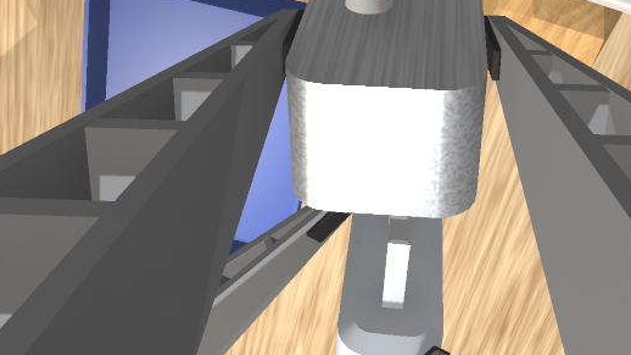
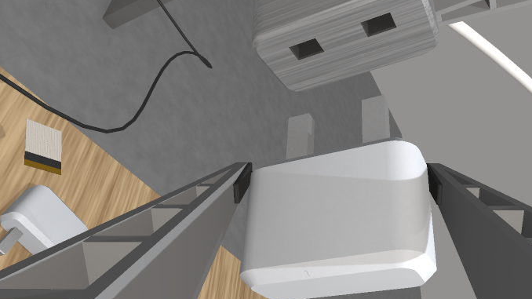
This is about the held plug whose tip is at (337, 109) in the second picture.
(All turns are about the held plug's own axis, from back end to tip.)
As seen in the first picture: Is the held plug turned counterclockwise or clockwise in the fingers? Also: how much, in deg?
clockwise, 22 deg
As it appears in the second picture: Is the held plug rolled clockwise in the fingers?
no
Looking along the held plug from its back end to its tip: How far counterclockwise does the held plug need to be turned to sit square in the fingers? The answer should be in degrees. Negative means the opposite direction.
-22
